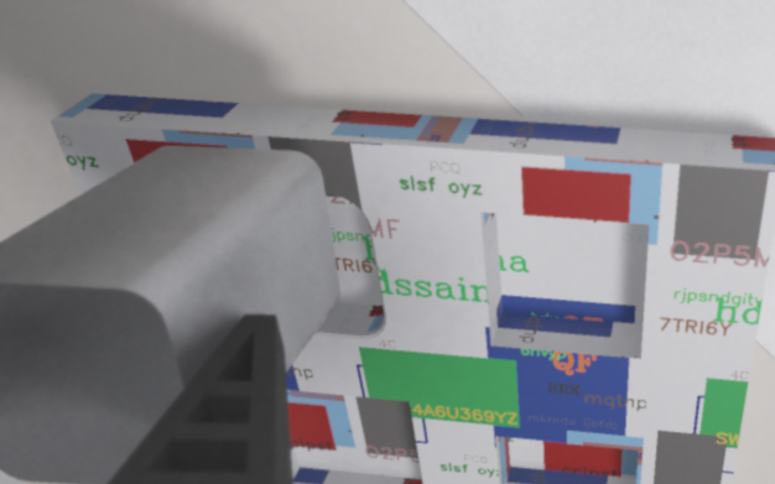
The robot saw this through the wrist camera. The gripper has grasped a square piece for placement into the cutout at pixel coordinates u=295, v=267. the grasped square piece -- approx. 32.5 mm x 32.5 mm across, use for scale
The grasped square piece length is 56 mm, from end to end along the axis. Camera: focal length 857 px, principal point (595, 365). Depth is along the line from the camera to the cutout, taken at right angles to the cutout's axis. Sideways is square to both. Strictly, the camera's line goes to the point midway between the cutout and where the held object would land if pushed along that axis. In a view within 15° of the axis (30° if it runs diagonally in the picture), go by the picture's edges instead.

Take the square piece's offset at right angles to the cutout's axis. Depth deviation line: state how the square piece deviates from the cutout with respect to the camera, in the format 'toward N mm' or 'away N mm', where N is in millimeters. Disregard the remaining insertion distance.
toward 17.3 mm
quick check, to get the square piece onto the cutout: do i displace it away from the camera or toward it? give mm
away from the camera, 17.3 mm
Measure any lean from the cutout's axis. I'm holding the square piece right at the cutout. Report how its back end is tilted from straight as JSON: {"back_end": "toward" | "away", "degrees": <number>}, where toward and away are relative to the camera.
{"back_end": "toward", "degrees": 7}
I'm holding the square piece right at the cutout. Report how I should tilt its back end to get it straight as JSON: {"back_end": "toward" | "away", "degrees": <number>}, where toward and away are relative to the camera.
{"back_end": "away", "degrees": 7}
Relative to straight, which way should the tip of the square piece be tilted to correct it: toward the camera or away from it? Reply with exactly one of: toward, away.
toward
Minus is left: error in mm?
-11.4 mm
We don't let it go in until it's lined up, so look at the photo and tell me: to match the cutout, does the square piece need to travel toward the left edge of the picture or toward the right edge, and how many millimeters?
Toward the right edge, 11.4 mm
